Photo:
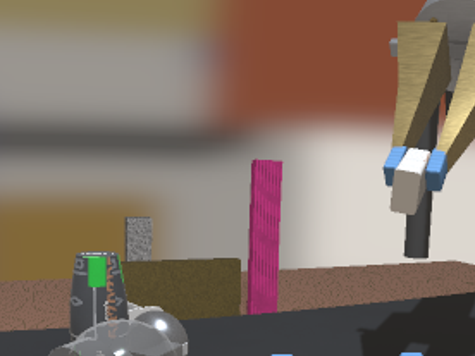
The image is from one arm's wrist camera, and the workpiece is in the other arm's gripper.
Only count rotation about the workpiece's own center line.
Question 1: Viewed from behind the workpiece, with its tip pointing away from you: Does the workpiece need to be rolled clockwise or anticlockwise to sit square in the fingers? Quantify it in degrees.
6° clockwise
